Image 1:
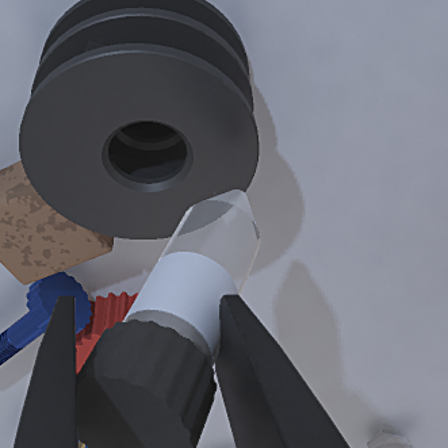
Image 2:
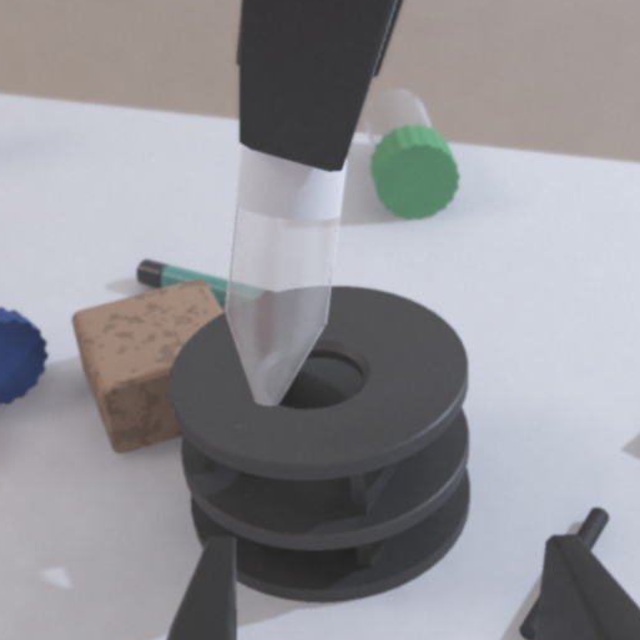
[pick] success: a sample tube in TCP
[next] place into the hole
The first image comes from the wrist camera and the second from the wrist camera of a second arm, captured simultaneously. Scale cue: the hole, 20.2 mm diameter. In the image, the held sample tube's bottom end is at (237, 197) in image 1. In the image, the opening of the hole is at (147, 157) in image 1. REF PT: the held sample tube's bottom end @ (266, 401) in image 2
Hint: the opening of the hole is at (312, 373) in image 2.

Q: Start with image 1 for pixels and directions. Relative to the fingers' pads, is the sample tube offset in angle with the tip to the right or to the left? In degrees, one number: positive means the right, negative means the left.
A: 26
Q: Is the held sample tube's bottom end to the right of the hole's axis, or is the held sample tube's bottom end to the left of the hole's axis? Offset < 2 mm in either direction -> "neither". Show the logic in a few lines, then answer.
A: Tip at (237, 197), hole at (147, 157)
Gap along the axis ≈ 10.2 mm
Pushed straight in, it lands at (235, 170)
Its miss has a component of 87.9 px to the right
Scale that way ≈ 3.99 px/mm
Offset = 87.9 / 3.99 = 22.0 mm
Final answer: Right
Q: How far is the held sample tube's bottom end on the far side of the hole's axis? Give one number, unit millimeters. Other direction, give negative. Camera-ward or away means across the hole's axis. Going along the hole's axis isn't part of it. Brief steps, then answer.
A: Image 1: tip at (237, 197), hole at (147, 157)
Image 2: tip at (266, 401), hole at (312, 373)
Let g be the gap along the axis, d the offset away from image 1's camera, and s the offset to the right in image 1
s ≈ 22.0 mm
In image 1 it looks 8.3 mm out along the axis: 0.62 g + 0.78 d - 0.08 s = 8.3
In image 2 it looks -8.7 mm across the axis (right is positive): -0.98 d - 0.19 s = -8.7
Solving: g = 10.4 mm, d = 4.6 mm
Final answer: 4.6
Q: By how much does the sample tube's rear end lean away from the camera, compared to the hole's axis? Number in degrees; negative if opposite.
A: -9
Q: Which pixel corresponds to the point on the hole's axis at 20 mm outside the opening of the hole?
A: (144, 211)
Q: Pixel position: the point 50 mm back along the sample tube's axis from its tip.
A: (171, 334)
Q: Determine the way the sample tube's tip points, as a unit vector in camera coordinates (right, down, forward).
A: [0.41, -0.47, 0.78]
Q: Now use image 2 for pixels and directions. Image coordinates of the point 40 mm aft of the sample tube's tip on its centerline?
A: (290, 184)
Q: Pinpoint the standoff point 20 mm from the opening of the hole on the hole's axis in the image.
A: (303, 289)
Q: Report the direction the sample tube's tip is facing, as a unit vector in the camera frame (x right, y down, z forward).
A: [-0.11, 0.95, 0.30]
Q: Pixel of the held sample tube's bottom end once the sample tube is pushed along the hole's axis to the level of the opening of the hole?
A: (272, 444)
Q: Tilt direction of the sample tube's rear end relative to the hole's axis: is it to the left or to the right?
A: Right
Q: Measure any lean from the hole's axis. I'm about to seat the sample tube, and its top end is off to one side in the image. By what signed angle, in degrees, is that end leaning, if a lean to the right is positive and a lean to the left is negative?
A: 12°
